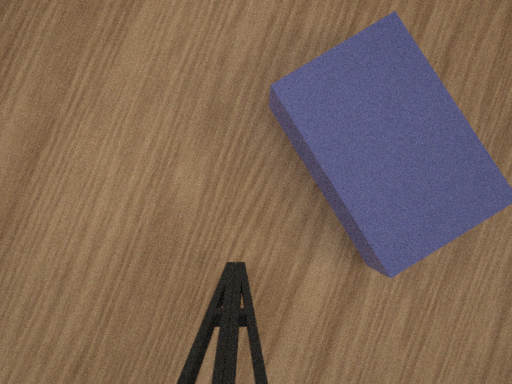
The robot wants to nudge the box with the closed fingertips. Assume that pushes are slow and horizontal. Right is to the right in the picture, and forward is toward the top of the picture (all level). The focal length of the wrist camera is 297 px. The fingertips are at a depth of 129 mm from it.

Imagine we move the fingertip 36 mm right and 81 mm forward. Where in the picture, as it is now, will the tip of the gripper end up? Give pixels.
(315, 85)

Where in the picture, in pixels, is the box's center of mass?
(380, 147)

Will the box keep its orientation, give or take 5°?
No
